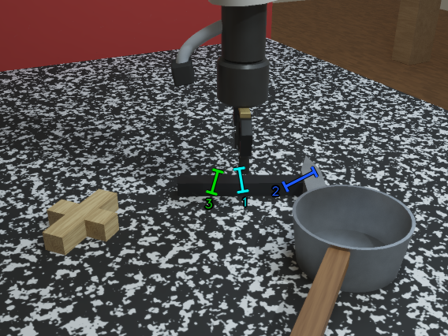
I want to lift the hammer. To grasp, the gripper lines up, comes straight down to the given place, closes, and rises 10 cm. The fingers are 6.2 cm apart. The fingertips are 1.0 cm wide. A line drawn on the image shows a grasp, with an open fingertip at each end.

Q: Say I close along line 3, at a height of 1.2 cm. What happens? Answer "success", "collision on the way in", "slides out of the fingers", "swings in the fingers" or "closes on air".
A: swings in the fingers
